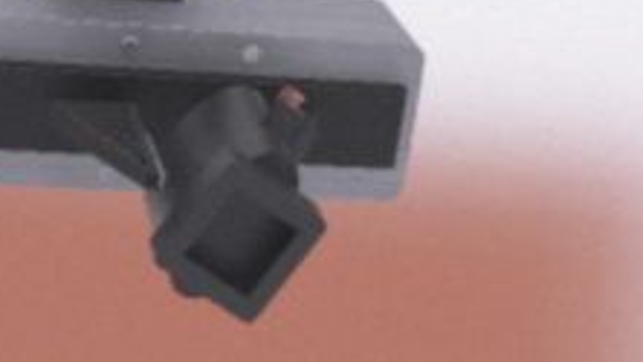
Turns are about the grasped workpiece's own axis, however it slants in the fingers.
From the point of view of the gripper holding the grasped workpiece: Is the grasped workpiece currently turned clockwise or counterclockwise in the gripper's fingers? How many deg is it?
30° counterclockwise
